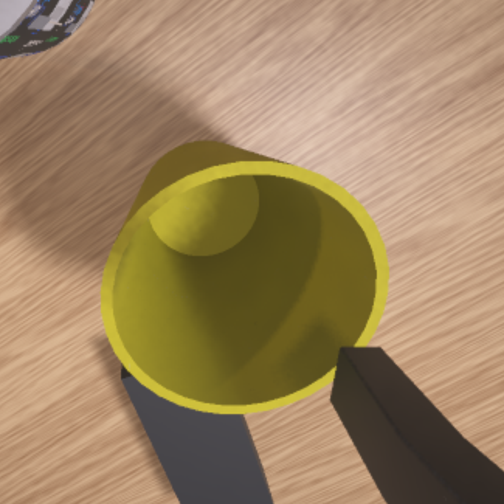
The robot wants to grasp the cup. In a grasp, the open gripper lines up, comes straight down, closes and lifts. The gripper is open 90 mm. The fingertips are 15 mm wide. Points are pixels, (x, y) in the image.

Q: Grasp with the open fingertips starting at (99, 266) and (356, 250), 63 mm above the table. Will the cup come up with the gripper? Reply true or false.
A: true
